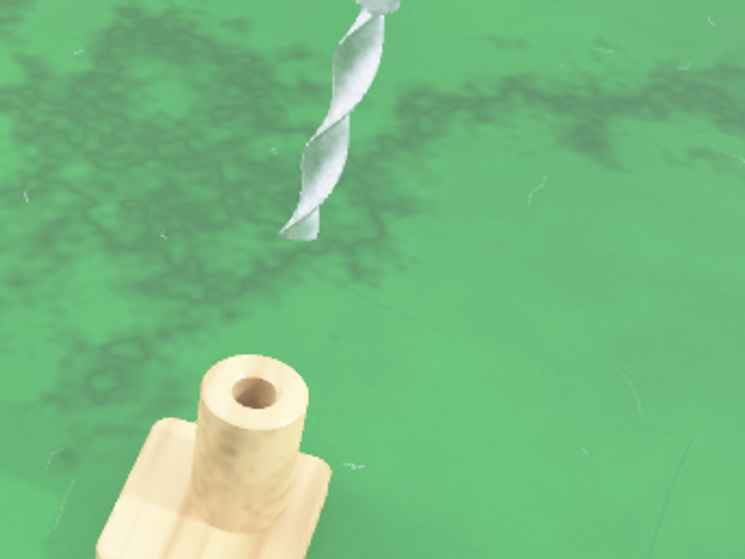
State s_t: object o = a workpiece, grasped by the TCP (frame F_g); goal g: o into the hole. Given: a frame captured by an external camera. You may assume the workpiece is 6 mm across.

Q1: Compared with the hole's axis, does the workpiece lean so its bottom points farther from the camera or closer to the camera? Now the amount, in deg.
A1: 5 degrees closer
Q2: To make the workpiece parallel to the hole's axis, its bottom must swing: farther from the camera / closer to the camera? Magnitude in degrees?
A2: 5 degrees farther
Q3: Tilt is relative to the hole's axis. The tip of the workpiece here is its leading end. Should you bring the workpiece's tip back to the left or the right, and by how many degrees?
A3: The right, 8°
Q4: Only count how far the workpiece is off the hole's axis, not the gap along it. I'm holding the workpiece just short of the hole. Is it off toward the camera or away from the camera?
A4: It's off toward the camera.
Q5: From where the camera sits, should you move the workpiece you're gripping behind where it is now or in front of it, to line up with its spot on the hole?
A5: Behind
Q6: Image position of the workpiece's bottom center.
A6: [298, 235]
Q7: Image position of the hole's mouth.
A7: [255, 389]
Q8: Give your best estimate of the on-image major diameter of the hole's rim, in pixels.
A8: 46
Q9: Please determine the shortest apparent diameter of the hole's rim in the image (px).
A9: 31
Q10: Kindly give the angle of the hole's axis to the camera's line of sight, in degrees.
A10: 47
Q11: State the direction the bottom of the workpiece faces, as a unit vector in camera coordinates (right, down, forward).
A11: [-0.18, 0.70, 0.69]
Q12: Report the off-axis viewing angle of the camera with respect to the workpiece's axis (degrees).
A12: 58
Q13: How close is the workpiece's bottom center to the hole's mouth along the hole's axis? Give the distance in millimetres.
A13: 31.6 mm
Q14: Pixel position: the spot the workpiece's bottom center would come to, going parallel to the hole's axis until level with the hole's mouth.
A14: [271, 395]
